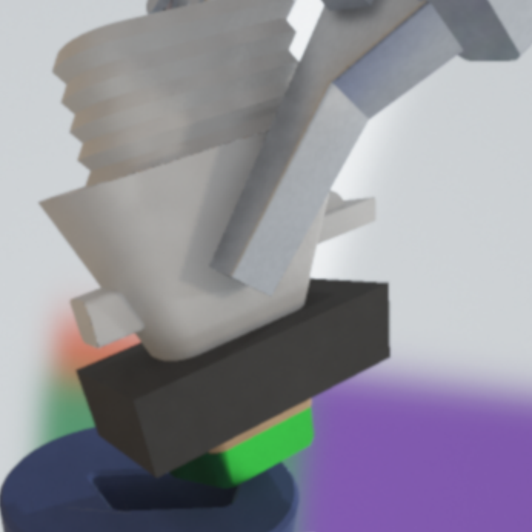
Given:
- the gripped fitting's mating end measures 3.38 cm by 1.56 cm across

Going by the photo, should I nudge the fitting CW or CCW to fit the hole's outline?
Nudge it 25.1° CW.

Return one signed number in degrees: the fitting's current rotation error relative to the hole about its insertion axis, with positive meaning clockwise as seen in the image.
-25.1

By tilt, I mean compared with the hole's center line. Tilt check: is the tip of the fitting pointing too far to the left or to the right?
right

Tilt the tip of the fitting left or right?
Left

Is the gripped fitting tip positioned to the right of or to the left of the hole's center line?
Right

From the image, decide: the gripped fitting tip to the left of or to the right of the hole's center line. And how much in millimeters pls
Right, 17.1 mm

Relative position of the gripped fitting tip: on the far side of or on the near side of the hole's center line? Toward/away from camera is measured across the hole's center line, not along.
Far side

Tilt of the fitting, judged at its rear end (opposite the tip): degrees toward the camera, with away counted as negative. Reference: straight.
3.8°

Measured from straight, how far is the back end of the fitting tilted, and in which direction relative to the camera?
3.8°, toward the camera

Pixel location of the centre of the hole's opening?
(169, 487)

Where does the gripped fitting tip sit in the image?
(250, 454)

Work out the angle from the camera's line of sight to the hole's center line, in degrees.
60.2 degrees

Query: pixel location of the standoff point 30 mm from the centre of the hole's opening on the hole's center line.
(170, 349)

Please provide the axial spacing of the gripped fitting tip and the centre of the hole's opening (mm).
7.0 mm

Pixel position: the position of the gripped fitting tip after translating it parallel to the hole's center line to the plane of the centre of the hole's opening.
(248, 482)
